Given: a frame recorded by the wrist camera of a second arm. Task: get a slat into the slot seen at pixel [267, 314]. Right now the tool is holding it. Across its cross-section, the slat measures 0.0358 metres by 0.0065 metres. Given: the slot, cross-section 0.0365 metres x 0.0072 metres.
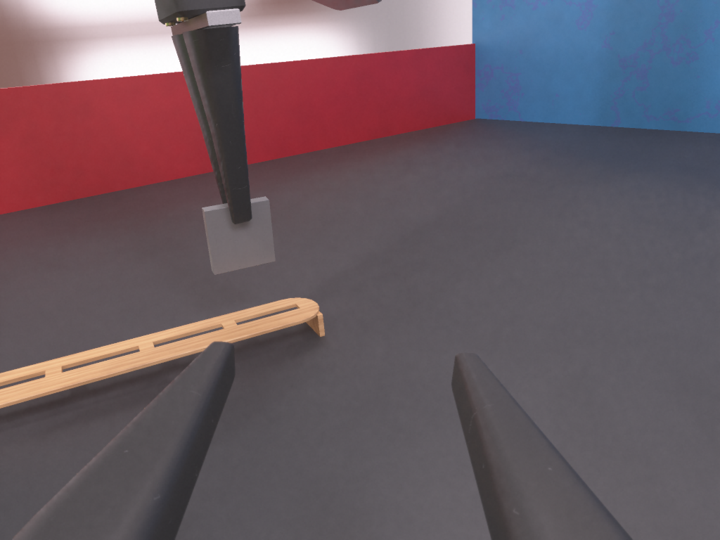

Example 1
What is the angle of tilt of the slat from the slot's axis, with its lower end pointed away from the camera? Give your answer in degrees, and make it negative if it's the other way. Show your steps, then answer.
If it were straight, the slat would be seen about 70° from end-on
It's seen about 65° from end-on
Its top leans 70 - 65 = 5° toward the camera, so its lower end points away from the camera
Answer: 5
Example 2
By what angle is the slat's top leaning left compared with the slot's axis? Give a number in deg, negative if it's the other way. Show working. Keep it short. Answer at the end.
Lower end at [244, 266]
20 mm back along its center line: [239, 234]
If it were straight, that would be at [238, 233]
The difference has a component of 1.1 px right
At about 1.82 px/mm, that's 1.1 / 1.82 = 0.6 mm
Its top leans asin(0.6 / 20) = 2° that way, so its lower end points left
Answer: -2
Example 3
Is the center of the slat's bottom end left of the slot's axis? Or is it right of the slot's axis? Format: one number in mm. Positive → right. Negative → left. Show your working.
Lower end at [244, 266], slot at [267, 314]
Gap along the axis ≈ 23.1 mm
Pushed straight in, it lands at [249, 302]
Its miss has a component of 15.6 px left
Scale that way ≈ 1.77 px/mm
Offset = 15.6 / 1.77 = 8.8 mm
Answer: -8.8
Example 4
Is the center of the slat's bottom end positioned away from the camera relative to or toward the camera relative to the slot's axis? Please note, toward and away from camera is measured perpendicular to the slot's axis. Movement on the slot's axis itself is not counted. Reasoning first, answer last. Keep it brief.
Lower end at [244, 266], slot at [267, 314]
Gap along the axis ≈ 23.1 mm
Pushed straight in, it lands at [249, 302]
Its miss has a component of 14.3 px away from the camera
Scale that way ≈ 0.71 px/mm
Offset = 14.3 / 0.71 = 20.1 mm
Answer: Away
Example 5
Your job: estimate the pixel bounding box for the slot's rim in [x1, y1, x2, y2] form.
[234, 303, 300, 325]
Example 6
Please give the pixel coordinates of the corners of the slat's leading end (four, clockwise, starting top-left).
[211, 270], [271, 257], [275, 261], [214, 275]
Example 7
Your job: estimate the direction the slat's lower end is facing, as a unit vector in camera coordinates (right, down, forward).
[0.02, 0.89, 0.45]
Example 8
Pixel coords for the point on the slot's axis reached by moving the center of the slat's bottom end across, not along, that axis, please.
[261, 276]
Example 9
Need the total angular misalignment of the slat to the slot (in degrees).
6 deg
